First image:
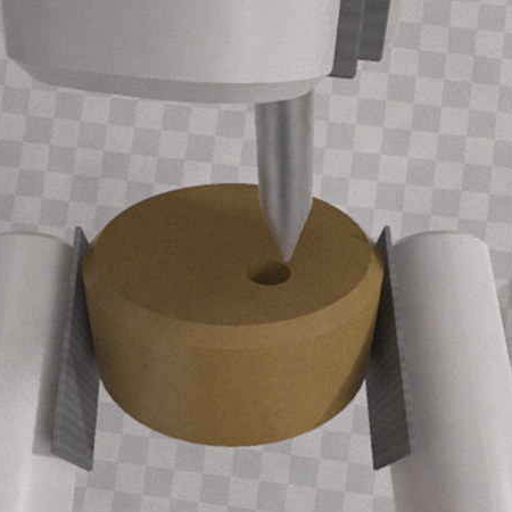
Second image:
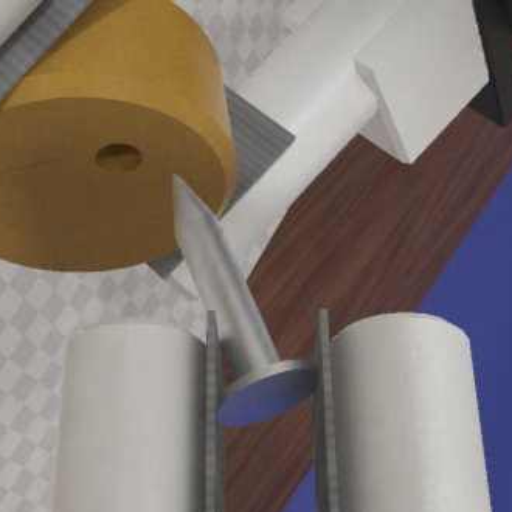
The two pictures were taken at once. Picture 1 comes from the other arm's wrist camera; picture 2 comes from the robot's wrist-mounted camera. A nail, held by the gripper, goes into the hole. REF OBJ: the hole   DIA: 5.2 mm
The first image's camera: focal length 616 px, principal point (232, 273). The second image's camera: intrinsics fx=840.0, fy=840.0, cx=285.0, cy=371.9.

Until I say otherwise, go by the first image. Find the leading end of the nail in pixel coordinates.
(286, 259)
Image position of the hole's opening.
(268, 272)
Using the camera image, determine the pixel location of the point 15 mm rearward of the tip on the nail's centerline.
(284, 127)
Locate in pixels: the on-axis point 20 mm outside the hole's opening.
(275, 98)
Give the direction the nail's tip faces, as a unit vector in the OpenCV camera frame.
[0.07, 0.70, 0.71]
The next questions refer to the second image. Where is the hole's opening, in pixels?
(118, 158)
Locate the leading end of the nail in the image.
(174, 176)
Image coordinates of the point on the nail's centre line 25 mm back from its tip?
(260, 377)
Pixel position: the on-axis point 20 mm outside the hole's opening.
(135, 315)
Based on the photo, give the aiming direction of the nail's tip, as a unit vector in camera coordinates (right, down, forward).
[-0.37, -0.85, 0.37]
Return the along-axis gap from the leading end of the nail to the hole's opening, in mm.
6.1 mm
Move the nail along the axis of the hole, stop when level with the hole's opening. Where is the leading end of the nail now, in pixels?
(168, 130)
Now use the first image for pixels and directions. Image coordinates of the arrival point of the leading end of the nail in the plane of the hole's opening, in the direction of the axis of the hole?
(283, 309)
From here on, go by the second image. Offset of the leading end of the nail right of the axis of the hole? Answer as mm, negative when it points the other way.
5.7
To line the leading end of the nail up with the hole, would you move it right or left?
left
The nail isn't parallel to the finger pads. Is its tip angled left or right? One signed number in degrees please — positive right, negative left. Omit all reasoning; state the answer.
-20
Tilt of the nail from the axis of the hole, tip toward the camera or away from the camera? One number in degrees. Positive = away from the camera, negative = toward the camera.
1
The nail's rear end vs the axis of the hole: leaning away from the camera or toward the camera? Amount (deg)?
toward, 1°
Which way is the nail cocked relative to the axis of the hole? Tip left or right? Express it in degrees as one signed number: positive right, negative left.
-13
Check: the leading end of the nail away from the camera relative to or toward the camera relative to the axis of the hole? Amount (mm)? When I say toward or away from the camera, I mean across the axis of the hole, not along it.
toward, 4.1 mm
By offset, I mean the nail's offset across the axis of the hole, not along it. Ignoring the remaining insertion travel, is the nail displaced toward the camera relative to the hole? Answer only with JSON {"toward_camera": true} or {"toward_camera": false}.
{"toward_camera": true}
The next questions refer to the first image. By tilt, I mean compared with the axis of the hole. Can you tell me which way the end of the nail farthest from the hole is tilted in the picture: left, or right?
Left
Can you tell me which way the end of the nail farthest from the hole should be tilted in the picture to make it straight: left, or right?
Right
